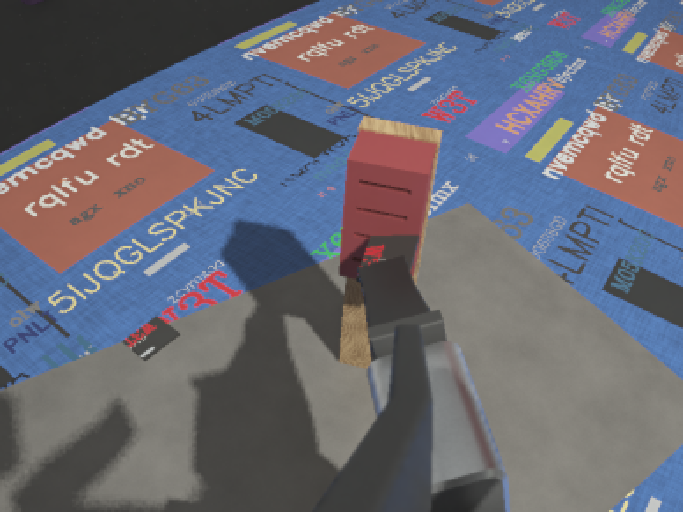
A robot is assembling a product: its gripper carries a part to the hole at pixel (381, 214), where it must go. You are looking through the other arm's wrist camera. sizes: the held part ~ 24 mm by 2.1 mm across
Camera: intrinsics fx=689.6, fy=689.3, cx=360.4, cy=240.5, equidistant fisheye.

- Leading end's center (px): [395, 236]
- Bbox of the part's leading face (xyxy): [371, 234, 419, 238]
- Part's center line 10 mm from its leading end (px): [391, 249]
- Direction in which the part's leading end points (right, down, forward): [0.23, -0.61, 0.76]
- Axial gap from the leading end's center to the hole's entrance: 1.2 mm
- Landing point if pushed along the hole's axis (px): [395, 235]
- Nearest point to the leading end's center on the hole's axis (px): [381, 215]
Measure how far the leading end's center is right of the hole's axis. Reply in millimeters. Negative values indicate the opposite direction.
9.5
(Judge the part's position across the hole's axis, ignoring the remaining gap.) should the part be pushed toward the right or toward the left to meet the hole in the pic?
toward the left
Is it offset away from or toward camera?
Away
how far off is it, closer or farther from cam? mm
farther, 9.7 mm
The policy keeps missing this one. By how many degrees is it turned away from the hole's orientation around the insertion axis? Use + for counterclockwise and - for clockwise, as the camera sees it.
16.2°
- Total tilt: 0.3 degrees
